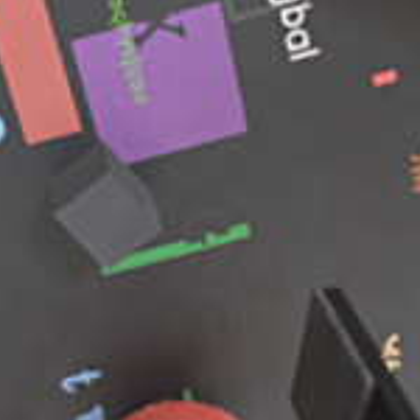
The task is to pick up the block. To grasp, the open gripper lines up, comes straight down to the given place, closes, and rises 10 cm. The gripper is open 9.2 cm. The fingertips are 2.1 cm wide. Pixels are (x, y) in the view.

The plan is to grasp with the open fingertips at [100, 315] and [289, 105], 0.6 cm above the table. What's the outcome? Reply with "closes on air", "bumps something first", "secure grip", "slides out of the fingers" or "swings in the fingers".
closes on air
